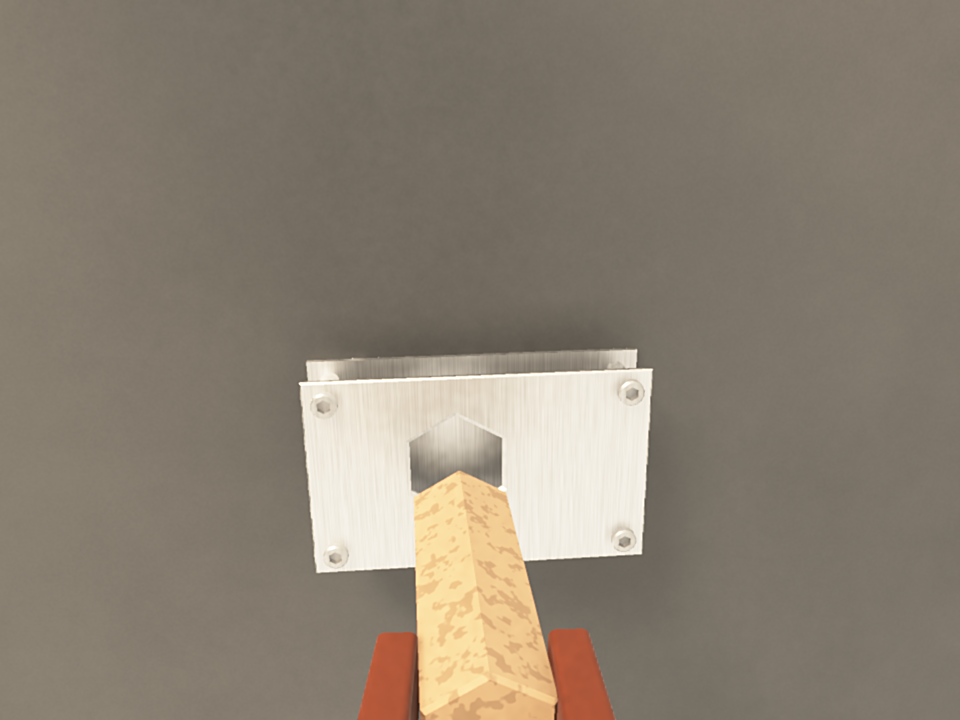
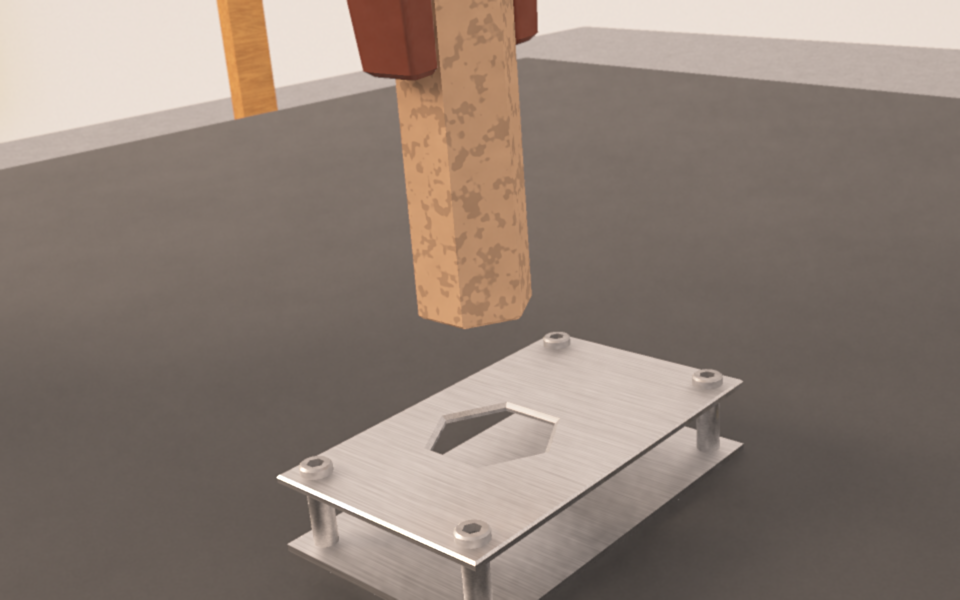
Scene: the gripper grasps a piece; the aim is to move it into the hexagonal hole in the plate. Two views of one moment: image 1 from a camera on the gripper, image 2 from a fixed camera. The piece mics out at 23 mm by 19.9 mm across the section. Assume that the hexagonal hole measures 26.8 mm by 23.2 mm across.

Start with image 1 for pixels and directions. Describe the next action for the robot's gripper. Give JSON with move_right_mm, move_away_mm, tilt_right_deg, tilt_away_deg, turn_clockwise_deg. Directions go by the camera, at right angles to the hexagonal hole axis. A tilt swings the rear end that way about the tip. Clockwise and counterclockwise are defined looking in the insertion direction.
{"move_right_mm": 0.6, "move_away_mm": 1.1, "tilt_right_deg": 0, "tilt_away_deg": 0, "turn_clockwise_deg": 0}
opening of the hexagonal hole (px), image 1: [456, 465]
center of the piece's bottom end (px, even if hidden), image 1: [460, 516]
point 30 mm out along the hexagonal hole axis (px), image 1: [464, 527]
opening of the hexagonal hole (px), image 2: [493, 433]
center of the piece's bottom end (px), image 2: [476, 308]
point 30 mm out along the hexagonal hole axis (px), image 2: [481, 294]
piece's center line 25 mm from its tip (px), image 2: [466, 183]
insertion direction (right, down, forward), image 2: [0.08, 0.94, 0.34]
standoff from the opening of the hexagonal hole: 27.0 mm
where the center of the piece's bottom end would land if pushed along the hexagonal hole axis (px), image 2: [486, 433]
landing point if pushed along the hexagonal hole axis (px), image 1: [453, 462]
